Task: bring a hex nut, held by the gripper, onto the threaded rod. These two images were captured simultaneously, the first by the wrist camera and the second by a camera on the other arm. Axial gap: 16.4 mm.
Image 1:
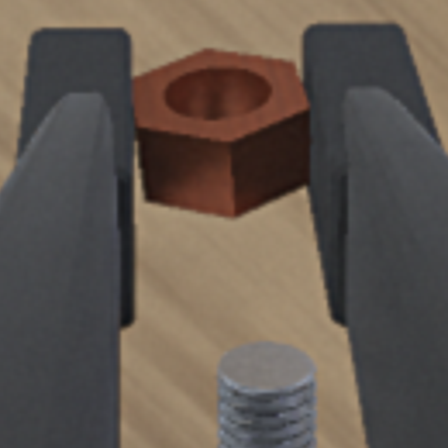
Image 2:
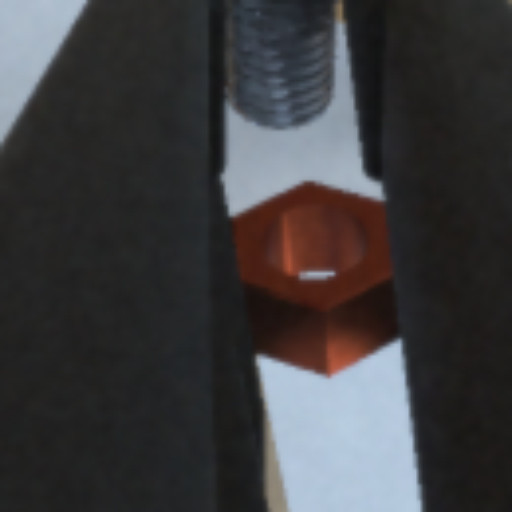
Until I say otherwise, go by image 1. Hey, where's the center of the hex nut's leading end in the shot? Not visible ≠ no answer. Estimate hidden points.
[223, 170]

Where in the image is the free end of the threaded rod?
[266, 364]

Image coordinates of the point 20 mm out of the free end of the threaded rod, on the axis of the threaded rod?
[263, 129]

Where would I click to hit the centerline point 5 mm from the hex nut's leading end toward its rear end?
[219, 113]

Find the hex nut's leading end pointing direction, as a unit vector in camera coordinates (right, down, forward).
[0.09, 0.92, 0.38]

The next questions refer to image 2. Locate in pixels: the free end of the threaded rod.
[279, 93]

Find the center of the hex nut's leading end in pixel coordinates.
[315, 240]

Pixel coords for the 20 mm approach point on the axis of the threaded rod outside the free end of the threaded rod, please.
[276, 284]

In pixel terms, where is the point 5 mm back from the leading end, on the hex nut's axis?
[318, 290]

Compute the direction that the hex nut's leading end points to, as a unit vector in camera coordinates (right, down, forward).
[-0.07, -0.89, -0.46]

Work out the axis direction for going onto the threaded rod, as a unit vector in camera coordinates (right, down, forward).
[-0.01, -0.84, -0.55]

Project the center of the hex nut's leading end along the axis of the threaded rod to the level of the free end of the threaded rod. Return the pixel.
[320, 82]

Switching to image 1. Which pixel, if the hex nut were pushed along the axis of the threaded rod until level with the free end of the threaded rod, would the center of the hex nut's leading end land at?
[226, 361]

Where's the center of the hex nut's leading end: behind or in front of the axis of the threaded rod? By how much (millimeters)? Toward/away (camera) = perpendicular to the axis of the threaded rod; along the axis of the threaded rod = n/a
0.6 mm behind

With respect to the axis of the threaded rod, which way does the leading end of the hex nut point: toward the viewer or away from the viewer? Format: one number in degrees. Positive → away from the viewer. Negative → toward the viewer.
7

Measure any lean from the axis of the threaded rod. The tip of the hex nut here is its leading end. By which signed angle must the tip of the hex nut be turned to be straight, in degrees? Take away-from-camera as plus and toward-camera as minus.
-7°

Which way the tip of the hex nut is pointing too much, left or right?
It points too much to the right.
